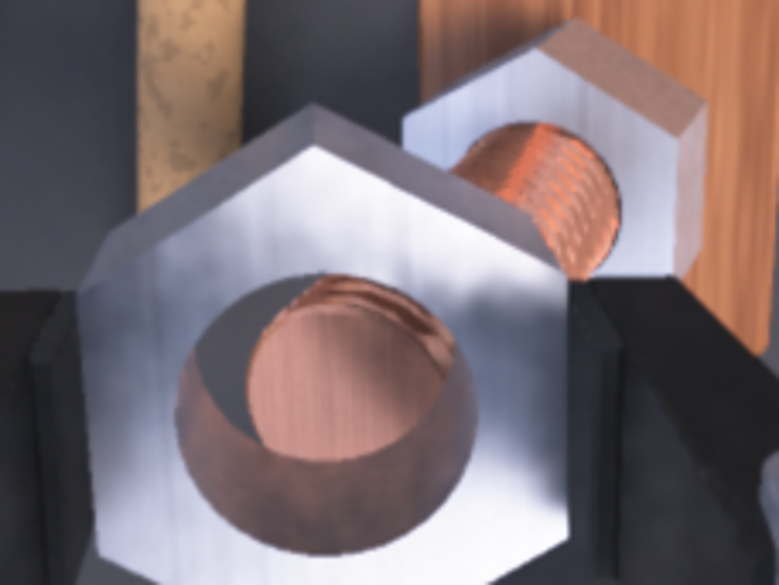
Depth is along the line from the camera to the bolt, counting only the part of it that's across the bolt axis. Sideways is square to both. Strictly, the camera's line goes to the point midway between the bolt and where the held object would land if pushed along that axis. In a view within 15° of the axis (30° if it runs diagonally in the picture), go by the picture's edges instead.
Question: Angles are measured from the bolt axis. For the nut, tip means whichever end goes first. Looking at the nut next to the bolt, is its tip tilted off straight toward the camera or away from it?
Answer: Its tip is tilted off away from the camera.
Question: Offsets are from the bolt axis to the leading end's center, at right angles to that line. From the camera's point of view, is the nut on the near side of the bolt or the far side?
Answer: The near side.
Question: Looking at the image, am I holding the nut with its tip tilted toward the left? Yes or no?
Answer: Yes
